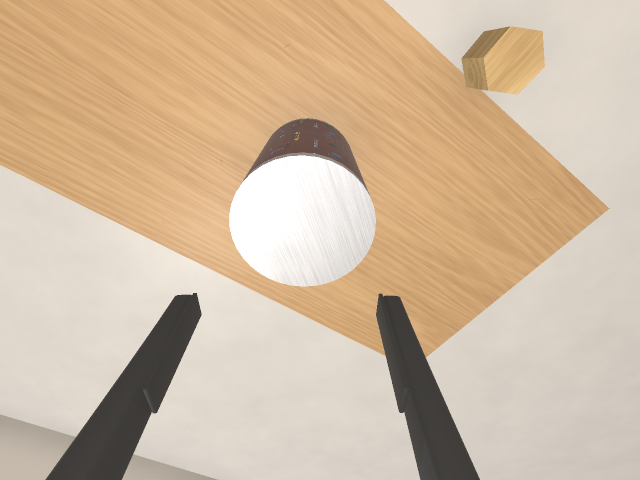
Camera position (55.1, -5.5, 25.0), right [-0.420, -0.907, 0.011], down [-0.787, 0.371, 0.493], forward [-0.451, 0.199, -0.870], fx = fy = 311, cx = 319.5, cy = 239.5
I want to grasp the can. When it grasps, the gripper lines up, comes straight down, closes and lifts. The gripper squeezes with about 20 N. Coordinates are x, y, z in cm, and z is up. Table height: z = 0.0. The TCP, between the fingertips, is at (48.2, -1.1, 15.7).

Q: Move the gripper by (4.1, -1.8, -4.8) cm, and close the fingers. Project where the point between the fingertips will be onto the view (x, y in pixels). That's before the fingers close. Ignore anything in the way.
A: (290, 155)

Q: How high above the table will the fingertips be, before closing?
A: 10.9 cm

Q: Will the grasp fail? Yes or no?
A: Yes
